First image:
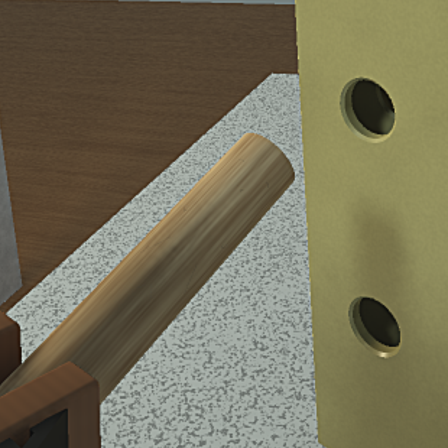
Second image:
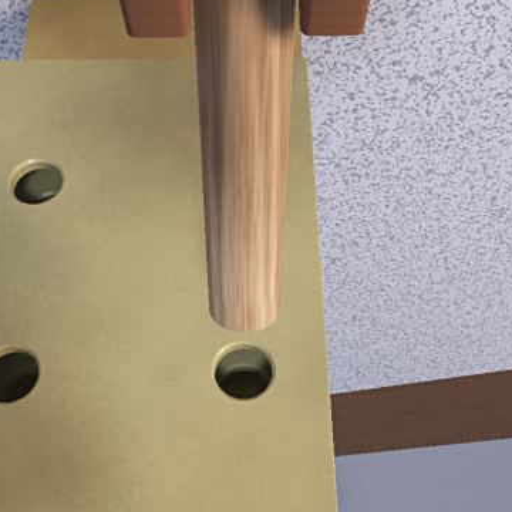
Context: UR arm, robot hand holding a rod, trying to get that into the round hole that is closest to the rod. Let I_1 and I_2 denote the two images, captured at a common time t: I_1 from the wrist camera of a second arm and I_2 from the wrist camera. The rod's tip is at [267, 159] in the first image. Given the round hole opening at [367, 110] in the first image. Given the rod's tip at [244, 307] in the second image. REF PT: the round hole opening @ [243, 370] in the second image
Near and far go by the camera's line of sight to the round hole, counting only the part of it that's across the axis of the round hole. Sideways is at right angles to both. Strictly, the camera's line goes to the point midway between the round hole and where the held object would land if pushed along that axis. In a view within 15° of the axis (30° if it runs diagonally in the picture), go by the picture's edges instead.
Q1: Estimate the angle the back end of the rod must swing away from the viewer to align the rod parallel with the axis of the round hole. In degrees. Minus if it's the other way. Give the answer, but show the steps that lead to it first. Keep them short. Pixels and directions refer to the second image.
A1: Tip at [244, 307]
50 mm back along its center line: [244, 33]
If it were straight, that would be at [239, 121]
The difference has a component of 109.2 px away from the viewer
At about 5.87 px/mm, that's 109.2 / 5.87 = 18.6 mm
Its back end leans asin(18.6 / 50) = 22° that way, so its tip points toward the viewer
So: -22

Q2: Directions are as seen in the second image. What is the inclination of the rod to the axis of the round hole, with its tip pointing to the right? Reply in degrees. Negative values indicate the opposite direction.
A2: -1

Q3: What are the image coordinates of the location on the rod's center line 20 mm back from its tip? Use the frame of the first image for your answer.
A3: [201, 230]

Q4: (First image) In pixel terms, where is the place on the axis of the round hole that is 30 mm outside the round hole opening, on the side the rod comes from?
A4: [282, 154]

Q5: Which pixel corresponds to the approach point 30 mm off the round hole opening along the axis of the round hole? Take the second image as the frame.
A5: [241, 315]

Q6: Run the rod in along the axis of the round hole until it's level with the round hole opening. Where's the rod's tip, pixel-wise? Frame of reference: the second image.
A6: [246, 370]

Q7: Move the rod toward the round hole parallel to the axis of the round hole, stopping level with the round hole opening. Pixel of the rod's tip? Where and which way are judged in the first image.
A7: [364, 109]

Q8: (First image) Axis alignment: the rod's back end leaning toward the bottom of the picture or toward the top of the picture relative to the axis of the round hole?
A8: down

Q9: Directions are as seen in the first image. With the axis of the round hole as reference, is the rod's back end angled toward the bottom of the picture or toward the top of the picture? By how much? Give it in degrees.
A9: 18° down

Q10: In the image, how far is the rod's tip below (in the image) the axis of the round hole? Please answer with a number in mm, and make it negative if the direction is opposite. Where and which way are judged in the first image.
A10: -0.5
